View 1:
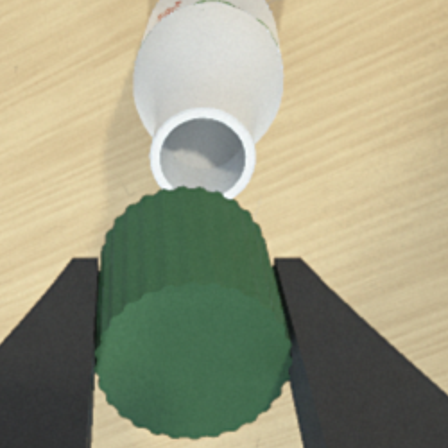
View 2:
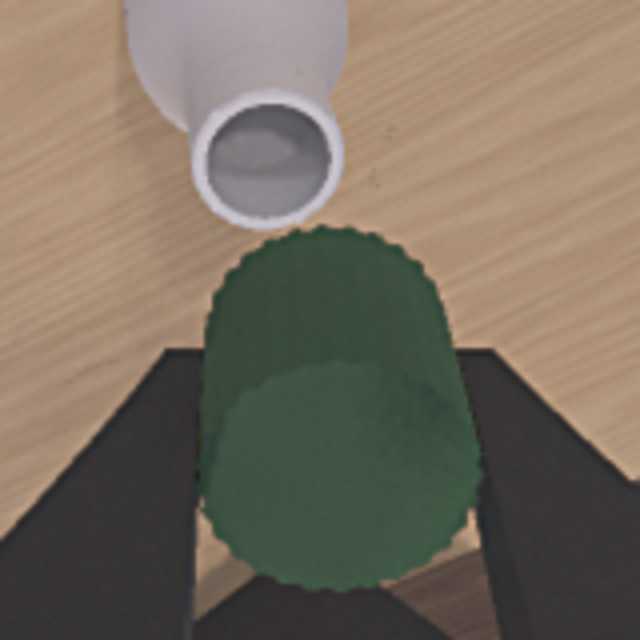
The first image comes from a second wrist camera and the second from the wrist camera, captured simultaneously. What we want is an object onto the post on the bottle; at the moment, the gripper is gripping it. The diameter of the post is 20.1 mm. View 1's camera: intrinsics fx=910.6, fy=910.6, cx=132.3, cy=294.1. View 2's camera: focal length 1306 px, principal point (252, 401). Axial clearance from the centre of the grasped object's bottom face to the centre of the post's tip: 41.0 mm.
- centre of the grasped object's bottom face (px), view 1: (183, 261)
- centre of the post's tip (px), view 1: (202, 159)
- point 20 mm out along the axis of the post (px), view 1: (199, 202)
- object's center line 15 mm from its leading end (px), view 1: (188, 317)
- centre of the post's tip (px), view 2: (268, 162)
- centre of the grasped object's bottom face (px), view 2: (325, 334)
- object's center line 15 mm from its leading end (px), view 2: (332, 414)
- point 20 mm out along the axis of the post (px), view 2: (286, 238)
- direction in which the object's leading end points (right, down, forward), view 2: [0.00, -0.55, 0.84]
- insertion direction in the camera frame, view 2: [-0.09, -0.59, 0.80]
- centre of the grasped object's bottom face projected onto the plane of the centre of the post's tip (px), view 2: (281, 160)
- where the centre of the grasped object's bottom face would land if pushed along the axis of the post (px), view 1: (193, 160)
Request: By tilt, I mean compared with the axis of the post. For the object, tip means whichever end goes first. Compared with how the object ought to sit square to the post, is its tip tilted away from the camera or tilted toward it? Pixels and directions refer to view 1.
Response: Toward it
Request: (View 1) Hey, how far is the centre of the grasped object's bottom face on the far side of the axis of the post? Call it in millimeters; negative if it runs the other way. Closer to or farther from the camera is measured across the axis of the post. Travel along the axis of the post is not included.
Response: 0.3
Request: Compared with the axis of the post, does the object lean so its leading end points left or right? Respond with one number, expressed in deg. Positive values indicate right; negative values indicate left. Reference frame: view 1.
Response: -5
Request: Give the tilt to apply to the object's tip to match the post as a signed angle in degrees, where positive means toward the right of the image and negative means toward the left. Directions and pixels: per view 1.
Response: +5°
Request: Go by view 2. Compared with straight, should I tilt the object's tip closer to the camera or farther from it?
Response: Closer to the camera.
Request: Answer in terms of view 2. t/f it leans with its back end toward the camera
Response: true
